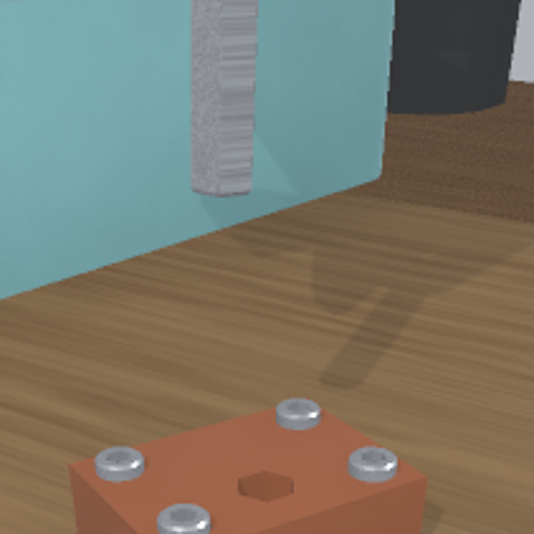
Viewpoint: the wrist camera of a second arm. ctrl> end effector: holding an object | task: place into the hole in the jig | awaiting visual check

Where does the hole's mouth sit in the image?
(265, 486)

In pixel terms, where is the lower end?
(221, 190)

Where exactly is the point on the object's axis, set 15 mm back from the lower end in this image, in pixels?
(224, 38)

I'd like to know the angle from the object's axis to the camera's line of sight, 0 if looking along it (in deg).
77.2 deg

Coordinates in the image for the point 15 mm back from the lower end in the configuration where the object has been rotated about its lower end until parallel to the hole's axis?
(219, 38)

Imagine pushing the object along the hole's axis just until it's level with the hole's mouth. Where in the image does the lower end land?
(225, 449)

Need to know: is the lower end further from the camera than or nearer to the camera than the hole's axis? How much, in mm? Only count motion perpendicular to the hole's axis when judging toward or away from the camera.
Further, 10.8 mm

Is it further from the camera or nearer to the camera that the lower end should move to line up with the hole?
Nearer

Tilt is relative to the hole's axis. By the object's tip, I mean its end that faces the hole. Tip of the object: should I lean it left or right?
Right.
